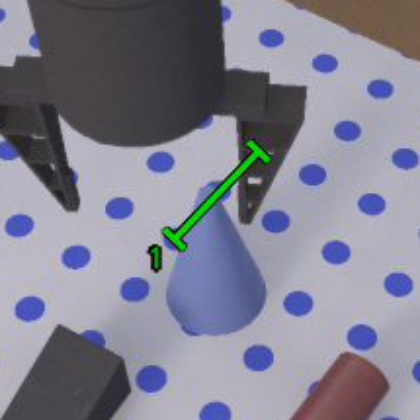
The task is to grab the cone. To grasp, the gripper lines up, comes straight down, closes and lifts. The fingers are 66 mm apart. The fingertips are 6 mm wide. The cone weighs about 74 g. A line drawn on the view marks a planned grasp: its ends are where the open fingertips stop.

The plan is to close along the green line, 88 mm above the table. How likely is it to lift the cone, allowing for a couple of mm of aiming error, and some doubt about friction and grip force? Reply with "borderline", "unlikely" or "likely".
unlikely
